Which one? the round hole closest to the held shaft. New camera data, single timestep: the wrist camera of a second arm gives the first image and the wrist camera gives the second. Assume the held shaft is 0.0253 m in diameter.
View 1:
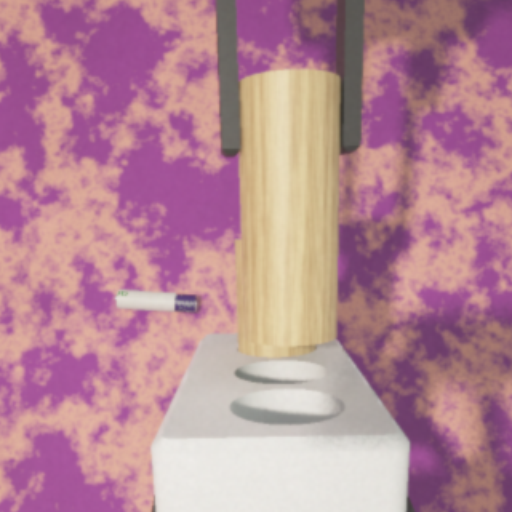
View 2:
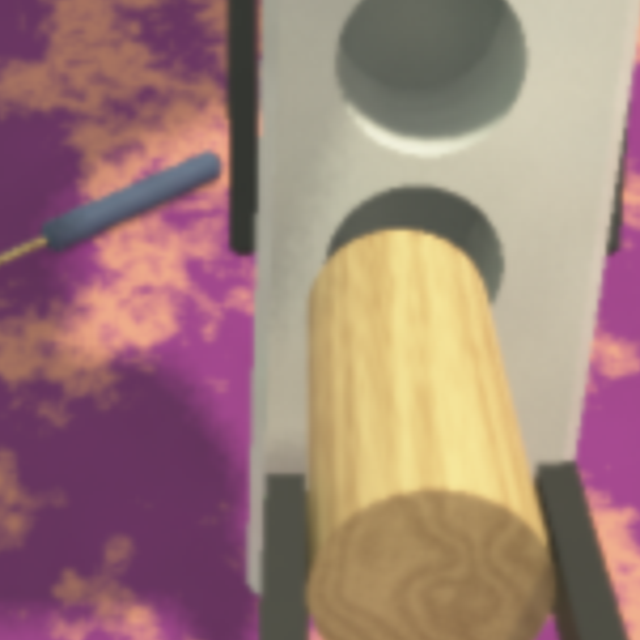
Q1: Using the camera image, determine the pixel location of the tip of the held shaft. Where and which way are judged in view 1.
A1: (290, 336)
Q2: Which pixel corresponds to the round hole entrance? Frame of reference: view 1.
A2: (280, 371)
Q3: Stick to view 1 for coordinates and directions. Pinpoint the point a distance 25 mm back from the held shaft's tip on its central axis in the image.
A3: (289, 243)
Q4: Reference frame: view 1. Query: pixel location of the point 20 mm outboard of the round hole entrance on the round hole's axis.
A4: (280, 298)
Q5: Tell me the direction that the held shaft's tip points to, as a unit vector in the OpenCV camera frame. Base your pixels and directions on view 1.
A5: [0.03, 0.96, 0.27]
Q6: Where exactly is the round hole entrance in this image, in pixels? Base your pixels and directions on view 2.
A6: (414, 269)
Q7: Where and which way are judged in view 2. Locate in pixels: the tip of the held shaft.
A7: (396, 314)
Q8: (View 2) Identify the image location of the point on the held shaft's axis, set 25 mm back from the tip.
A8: (408, 404)
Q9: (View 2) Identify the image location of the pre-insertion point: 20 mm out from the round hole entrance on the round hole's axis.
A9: (423, 333)
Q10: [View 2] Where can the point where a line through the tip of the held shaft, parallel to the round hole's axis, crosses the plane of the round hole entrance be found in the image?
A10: (393, 285)
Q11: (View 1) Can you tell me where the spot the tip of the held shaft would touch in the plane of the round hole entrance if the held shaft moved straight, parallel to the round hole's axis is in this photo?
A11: (290, 368)
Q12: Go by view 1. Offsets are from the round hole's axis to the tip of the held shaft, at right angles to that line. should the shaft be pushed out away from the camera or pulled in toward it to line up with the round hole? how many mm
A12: pulled in toward the camera, 3 mm
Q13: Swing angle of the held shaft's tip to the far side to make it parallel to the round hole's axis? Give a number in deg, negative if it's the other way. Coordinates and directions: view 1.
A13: 0.0
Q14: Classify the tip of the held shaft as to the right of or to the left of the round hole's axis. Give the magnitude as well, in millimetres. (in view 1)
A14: 3 mm right
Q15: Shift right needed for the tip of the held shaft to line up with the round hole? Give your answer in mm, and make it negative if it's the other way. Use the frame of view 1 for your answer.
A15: -3
